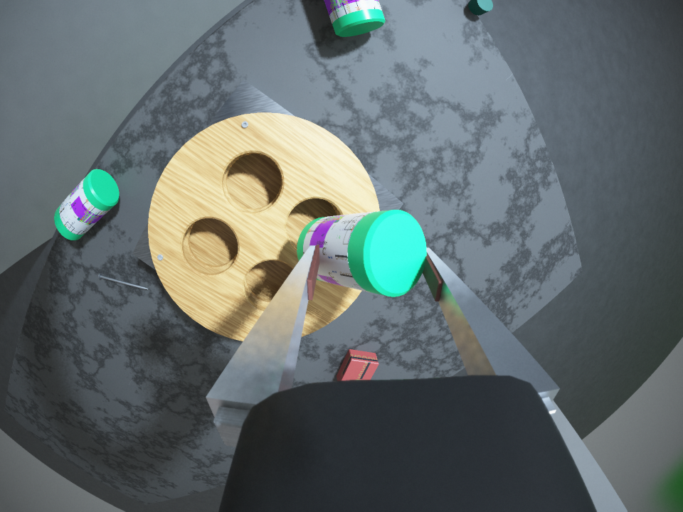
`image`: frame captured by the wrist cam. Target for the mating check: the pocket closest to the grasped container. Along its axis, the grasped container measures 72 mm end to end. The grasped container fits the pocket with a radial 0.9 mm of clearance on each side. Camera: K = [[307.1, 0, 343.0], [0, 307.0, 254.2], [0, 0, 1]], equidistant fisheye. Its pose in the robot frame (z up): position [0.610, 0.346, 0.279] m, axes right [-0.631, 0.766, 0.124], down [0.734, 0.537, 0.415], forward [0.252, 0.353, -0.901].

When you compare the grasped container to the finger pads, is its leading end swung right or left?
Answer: Left
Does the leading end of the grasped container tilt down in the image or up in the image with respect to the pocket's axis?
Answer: Down
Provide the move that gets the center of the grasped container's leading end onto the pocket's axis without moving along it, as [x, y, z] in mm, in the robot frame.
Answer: [-5.9, -6.5, -1.1]
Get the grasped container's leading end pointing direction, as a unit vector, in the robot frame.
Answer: [0.53, -0.16, -0.83]
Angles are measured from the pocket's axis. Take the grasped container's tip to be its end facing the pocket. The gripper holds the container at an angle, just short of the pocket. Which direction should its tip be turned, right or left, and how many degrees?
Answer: Right, 21 degrees
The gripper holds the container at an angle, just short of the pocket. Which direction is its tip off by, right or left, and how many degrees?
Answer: Left, 21 degrees
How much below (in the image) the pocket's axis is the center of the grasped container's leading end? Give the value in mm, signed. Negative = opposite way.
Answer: 8.7
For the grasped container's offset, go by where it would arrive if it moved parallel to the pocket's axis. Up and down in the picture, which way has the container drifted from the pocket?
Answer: Down
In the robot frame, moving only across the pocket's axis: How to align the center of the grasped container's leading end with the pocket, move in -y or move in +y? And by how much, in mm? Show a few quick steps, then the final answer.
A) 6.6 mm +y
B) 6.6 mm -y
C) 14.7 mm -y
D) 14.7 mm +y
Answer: Move right ≈ -1.5 mm, along [-0.61, 0.79, -0.11]
Move down in the image ≈ -8.7 mm, along [0.78, 0.62, 0.14]
y: -1.5 × 0.79 + -8.7 × 0.62 = -6.6 mm
Final answer: B
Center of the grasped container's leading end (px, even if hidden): (324, 249)
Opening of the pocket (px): (315, 227)
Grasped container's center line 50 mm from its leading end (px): (371, 251)
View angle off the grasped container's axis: 31 degrees
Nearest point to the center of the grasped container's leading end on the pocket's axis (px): (321, 236)
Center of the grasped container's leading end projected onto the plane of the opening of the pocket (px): (317, 238)
